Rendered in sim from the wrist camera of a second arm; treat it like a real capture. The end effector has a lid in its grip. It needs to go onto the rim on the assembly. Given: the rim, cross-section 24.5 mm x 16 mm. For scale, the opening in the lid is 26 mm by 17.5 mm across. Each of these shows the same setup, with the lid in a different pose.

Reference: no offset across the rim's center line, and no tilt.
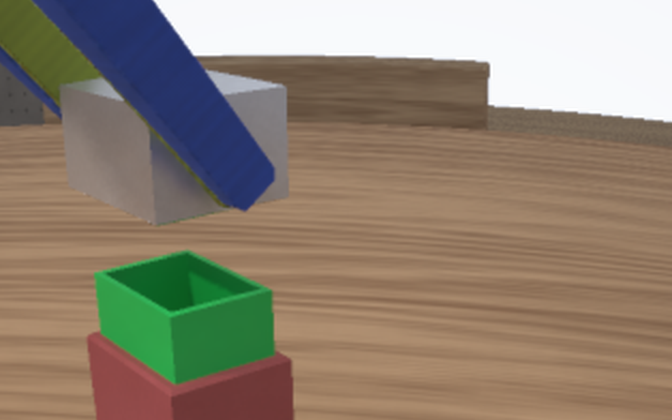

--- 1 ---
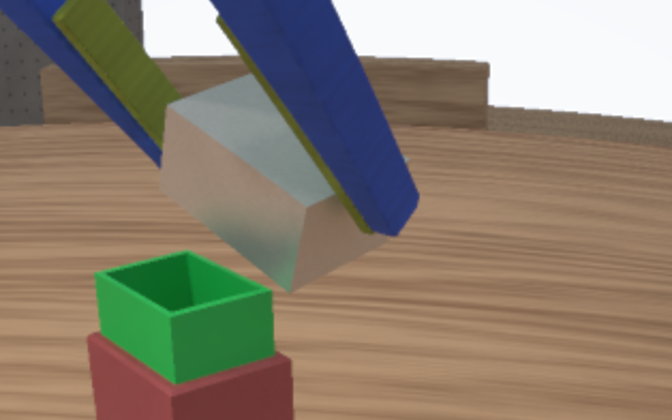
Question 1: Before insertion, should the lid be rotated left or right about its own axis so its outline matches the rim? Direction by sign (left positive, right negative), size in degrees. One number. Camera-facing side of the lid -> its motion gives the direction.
11
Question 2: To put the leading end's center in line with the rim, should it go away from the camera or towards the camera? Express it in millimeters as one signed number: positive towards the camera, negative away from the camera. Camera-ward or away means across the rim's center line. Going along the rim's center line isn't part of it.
6
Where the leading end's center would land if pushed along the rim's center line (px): (273, 261)

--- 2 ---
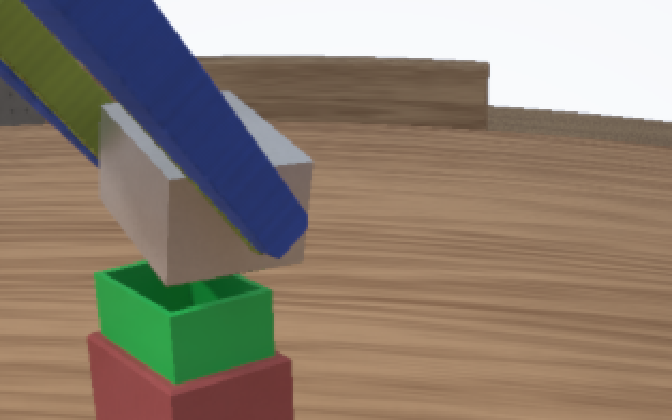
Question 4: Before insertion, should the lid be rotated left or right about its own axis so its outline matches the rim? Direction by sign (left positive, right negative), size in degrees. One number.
-7
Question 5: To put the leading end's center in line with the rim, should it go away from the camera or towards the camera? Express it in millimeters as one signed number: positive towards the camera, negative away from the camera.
1
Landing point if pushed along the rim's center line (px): (199, 275)

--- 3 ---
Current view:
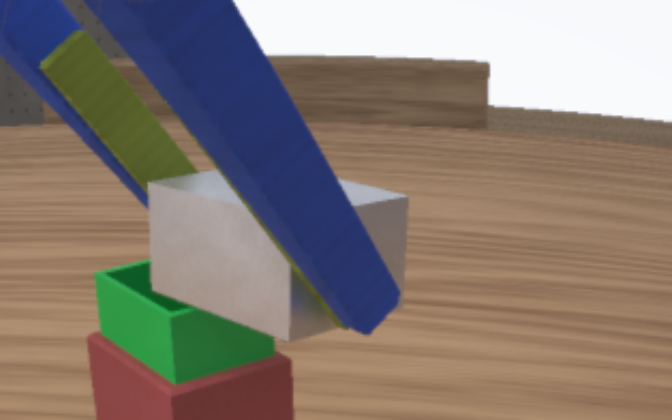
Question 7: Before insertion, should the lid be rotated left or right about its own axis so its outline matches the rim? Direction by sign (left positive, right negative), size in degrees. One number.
8
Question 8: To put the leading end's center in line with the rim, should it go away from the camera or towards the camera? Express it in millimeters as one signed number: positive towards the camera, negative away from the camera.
-13
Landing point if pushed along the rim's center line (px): (274, 305)

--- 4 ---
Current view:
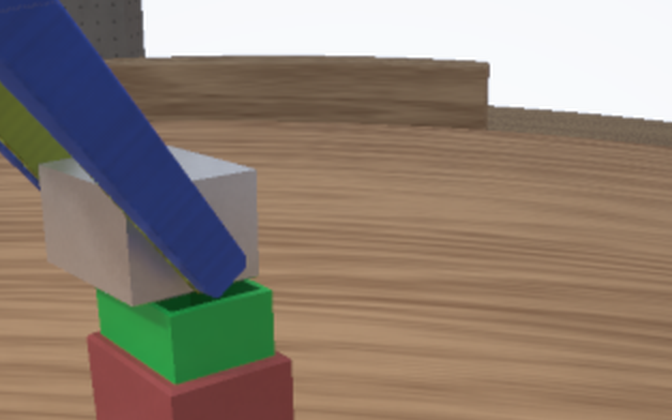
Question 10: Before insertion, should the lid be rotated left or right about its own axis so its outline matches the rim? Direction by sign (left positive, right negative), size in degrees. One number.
1
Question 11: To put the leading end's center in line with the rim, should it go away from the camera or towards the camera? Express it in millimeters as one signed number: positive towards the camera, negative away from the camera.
2
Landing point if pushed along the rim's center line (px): (149, 277)

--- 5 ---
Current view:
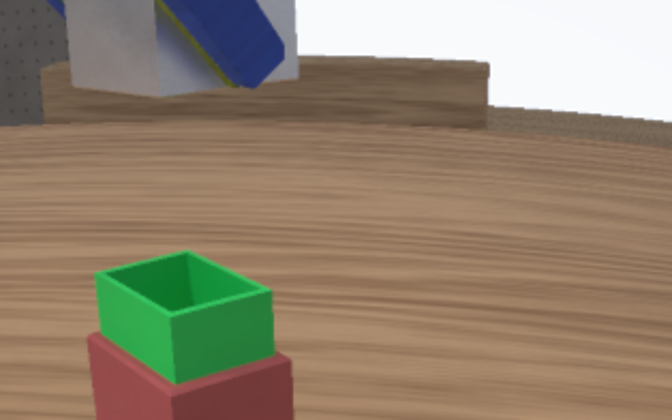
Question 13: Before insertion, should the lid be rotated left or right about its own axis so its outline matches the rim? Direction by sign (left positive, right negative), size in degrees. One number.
0
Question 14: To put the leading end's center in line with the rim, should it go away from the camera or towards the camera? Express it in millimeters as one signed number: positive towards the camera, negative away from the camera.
1
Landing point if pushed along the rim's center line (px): (191, 277)

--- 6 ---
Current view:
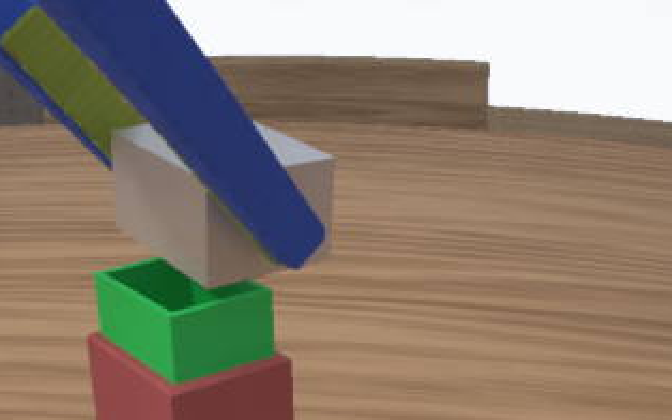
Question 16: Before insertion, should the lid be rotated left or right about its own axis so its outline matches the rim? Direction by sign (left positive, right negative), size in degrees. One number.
0
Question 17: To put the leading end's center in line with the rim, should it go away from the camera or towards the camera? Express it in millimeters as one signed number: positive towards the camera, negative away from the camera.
4
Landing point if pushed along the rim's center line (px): (219, 268)

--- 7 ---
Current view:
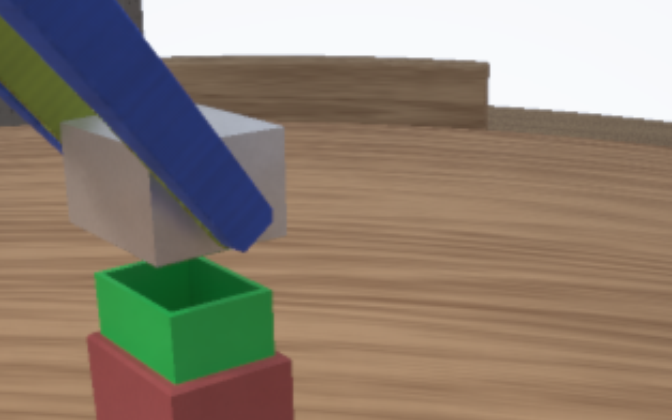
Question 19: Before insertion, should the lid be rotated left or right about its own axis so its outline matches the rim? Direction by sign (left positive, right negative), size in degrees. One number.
0
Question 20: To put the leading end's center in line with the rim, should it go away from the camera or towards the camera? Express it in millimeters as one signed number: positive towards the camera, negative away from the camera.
0
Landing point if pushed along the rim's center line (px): (176, 280)
